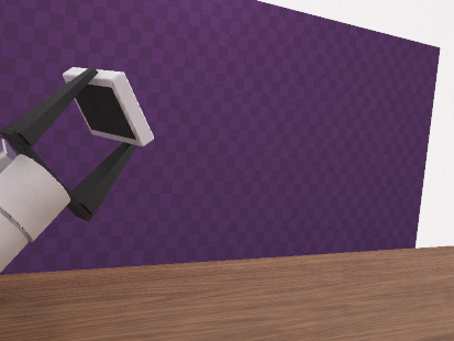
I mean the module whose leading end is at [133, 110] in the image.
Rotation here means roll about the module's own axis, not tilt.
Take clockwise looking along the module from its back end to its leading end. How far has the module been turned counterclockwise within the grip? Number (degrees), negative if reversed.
+12
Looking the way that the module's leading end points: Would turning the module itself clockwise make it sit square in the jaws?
Yes
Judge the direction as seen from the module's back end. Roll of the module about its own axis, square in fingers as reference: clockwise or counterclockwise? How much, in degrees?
Counterclockwise, 12 degrees
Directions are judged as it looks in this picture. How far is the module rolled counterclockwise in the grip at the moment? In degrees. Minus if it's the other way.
-12
